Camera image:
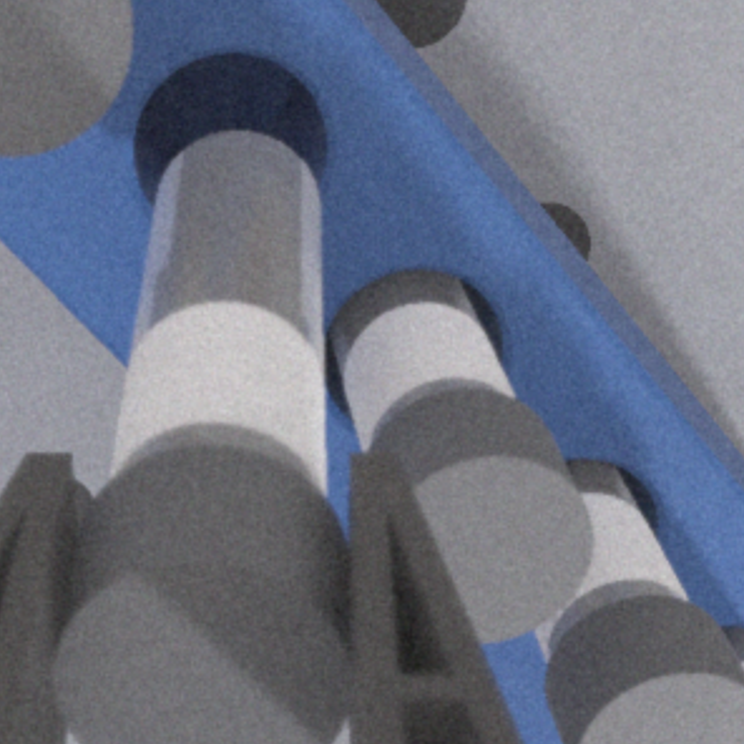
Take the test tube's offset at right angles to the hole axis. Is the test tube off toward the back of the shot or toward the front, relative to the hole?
Toward the back
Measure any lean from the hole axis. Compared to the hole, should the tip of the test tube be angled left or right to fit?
Left.
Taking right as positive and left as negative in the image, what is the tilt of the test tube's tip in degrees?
6.5°
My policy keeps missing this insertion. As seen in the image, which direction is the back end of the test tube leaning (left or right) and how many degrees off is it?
Left, 6.5 degrees
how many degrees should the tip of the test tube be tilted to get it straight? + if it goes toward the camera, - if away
-2.8°
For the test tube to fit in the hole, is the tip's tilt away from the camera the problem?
No
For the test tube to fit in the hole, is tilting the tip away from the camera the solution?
Yes
